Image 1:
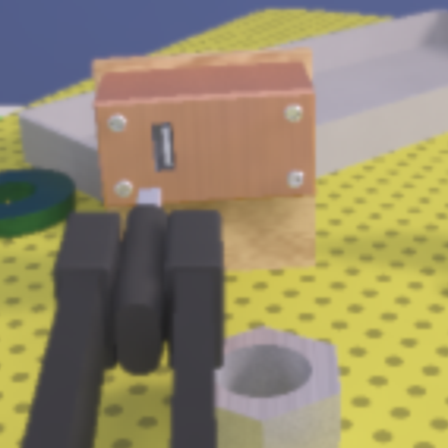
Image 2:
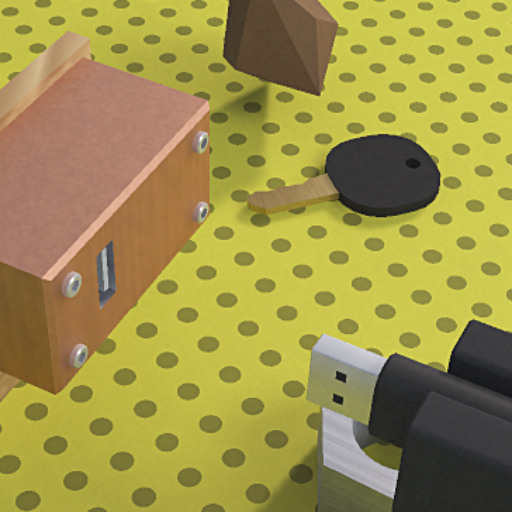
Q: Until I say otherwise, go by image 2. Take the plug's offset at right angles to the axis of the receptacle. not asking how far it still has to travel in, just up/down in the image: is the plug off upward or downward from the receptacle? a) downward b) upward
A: a
